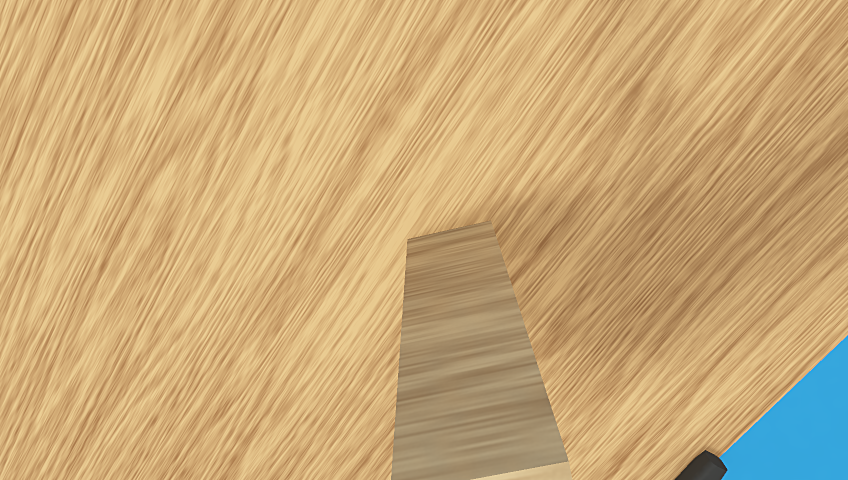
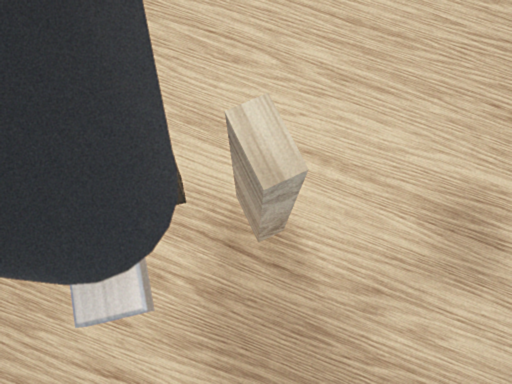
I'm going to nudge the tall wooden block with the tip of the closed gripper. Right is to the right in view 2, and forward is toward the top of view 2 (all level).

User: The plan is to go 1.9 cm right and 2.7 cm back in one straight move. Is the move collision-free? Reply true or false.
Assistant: true
